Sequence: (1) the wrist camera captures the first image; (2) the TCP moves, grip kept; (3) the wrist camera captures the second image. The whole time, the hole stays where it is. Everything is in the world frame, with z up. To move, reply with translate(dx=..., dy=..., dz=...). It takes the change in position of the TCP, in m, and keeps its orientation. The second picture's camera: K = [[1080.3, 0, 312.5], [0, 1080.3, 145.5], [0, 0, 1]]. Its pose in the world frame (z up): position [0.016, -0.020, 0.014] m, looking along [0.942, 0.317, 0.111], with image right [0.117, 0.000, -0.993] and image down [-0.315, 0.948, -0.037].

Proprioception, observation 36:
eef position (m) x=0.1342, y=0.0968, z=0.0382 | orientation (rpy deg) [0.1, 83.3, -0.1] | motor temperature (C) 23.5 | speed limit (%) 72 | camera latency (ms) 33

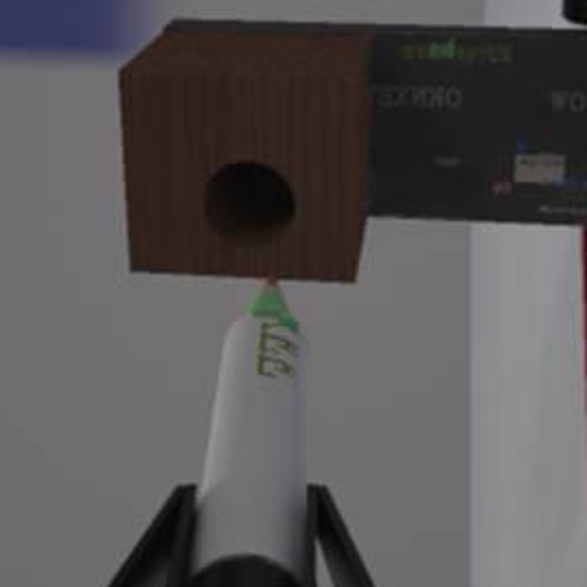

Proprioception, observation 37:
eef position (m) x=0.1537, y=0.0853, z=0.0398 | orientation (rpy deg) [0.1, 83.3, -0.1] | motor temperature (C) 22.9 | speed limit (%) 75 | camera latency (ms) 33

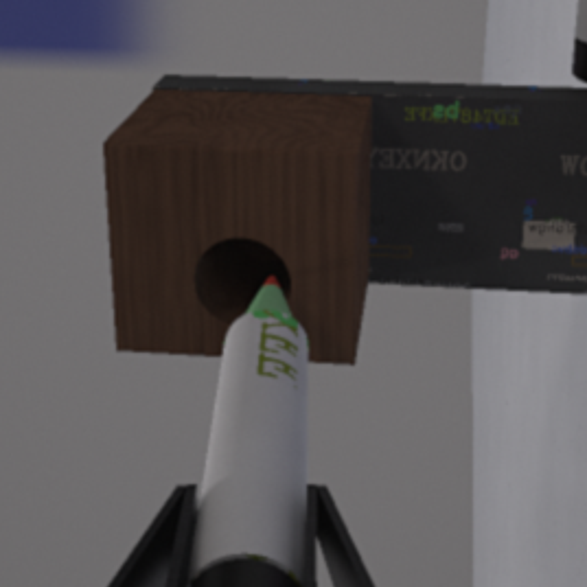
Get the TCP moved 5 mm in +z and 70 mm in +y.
translate(dx=0.0000, dy=0.0700, dz=0.0050)
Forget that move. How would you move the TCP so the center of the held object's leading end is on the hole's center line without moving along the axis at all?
translate(dx=0.0000, dy=0.0014, dz=0.0069)
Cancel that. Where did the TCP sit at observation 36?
x=0.1342, y=0.0968, z=0.0382
